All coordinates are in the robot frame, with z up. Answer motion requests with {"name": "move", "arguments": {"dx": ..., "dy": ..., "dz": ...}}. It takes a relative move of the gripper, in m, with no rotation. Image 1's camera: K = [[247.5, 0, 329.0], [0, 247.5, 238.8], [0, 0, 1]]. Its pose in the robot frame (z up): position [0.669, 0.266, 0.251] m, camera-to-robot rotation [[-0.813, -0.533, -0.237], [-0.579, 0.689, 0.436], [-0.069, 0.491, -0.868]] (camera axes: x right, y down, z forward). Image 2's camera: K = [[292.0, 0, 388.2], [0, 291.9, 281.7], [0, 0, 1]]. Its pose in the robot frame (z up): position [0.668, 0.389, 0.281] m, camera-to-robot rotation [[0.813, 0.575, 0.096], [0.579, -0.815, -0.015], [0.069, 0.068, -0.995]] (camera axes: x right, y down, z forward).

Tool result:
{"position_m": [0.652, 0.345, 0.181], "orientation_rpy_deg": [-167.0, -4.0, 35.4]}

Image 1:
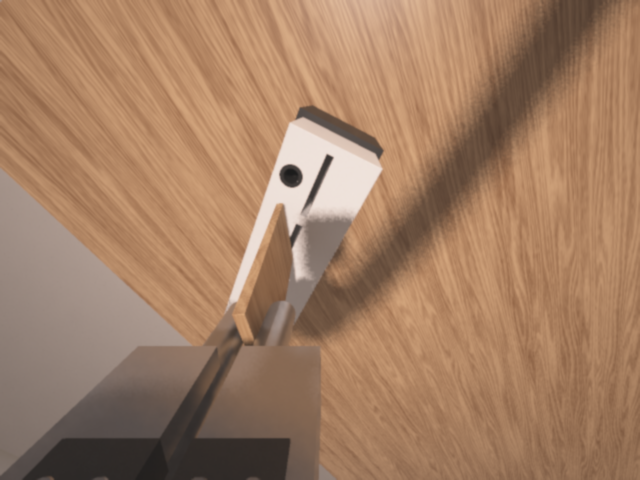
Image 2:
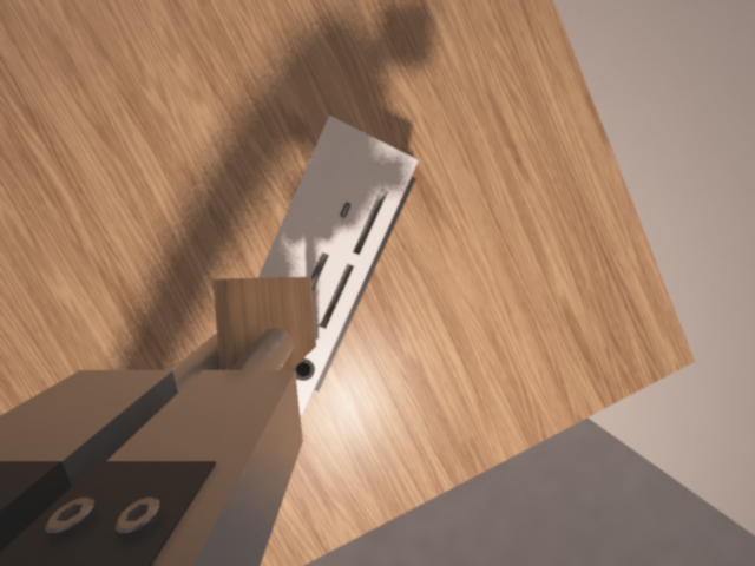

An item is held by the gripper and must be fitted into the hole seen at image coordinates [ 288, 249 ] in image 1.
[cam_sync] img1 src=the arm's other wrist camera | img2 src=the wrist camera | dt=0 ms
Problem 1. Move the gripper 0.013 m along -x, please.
{"name": "move", "arguments": {"dx": -0.013, "dy": 0.000, "dz": 0.000}}
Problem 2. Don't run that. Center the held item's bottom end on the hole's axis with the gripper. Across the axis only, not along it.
{"name": "move", "arguments": {"dx": -0.009, "dy": 0.012, "dz": 0.000}}
